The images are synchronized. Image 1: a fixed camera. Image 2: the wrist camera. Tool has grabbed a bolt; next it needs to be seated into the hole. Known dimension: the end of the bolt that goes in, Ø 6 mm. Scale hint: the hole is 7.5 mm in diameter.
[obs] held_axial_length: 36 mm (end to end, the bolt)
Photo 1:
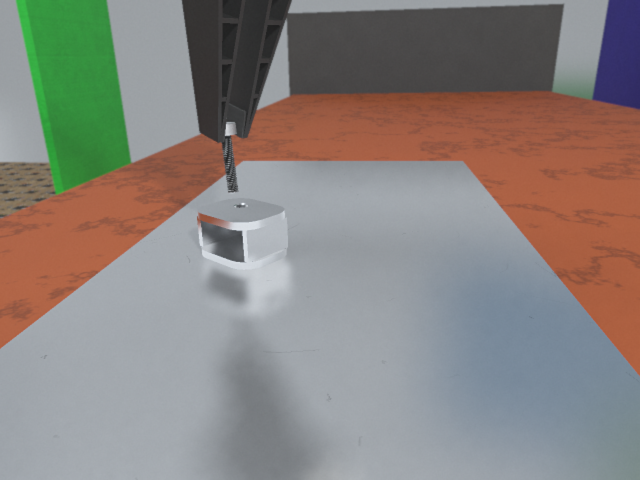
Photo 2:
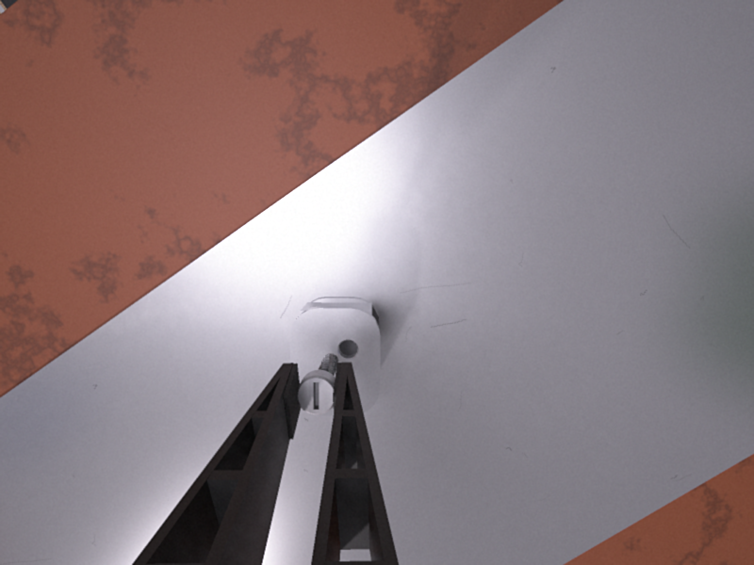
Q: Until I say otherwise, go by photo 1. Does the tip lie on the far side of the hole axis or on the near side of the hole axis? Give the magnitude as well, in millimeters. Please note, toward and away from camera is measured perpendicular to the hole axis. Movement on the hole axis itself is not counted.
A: 4.7 mm to the near side
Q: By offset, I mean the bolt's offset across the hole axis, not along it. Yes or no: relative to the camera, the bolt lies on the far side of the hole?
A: No
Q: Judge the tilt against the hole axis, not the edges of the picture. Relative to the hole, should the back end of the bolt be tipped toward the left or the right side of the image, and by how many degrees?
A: Toward the right side, 2.9 degrees
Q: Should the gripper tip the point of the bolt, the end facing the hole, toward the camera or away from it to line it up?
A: Away from it
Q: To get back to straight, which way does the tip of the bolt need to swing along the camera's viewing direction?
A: Away from the camera
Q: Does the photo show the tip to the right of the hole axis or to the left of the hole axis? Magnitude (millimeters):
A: 3.6 mm left
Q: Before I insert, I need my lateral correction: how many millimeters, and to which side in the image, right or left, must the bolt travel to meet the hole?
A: 3.6 mm, right
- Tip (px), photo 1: (233, 192)
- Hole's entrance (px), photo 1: (241, 205)
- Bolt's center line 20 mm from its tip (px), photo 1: (228, 154)
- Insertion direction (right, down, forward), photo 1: [0.02, 0.94, 0.35]
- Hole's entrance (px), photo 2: (347, 349)
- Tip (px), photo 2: (330, 360)
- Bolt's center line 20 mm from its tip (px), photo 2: (323, 377)
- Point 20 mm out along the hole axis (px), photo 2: (344, 368)
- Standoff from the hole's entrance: 8.9 mm
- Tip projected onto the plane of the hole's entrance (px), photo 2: (333, 352)
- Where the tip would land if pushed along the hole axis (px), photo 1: (234, 208)
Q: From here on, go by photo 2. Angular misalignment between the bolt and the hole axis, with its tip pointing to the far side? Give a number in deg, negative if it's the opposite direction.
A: 4.0
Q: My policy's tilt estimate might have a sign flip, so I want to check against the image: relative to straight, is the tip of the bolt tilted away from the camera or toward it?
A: The tip is tilted away from the camera.
